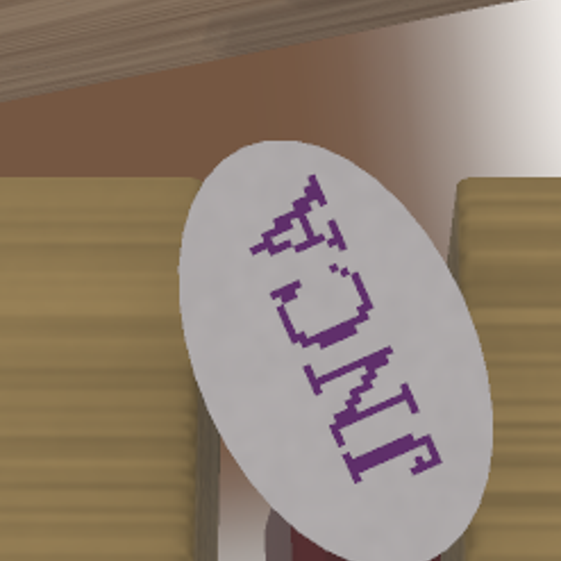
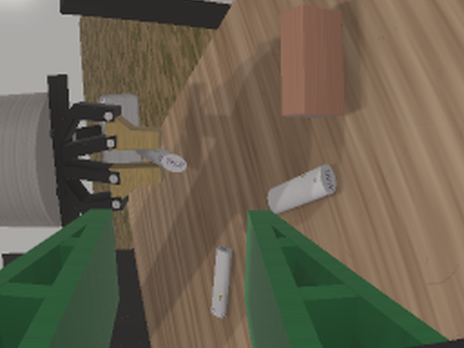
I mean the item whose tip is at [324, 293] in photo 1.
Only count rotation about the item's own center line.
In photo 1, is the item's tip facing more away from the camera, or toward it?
Away
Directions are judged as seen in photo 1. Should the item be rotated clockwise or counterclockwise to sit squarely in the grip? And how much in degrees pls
Clockwise, 24°
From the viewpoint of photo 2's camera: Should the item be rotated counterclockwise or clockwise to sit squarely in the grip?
Counterclockwise
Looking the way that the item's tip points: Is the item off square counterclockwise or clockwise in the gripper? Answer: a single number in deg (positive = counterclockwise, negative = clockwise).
24
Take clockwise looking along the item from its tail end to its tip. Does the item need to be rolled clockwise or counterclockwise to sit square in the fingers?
Clockwise
